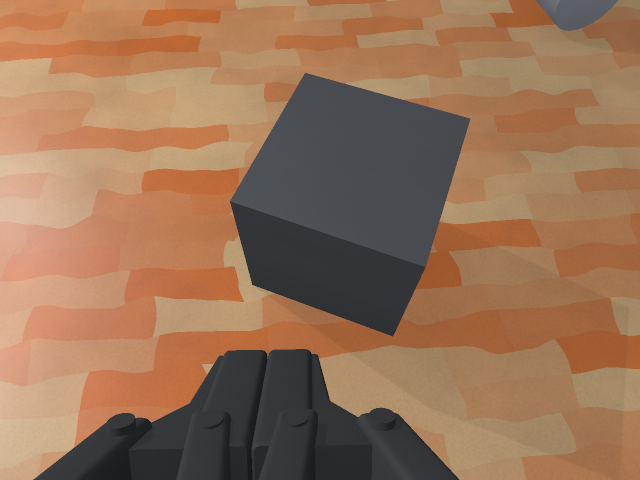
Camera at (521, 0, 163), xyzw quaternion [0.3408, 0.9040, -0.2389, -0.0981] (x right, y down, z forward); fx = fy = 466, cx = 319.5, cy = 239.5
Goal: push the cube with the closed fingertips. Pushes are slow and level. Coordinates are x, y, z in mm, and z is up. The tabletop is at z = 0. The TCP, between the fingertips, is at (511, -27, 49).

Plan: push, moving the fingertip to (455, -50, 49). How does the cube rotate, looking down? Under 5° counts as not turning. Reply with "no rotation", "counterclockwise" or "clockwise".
counterclockwise

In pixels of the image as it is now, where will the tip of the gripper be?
(371, 196)

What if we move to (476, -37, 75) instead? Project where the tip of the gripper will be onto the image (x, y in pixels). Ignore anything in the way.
(355, 214)
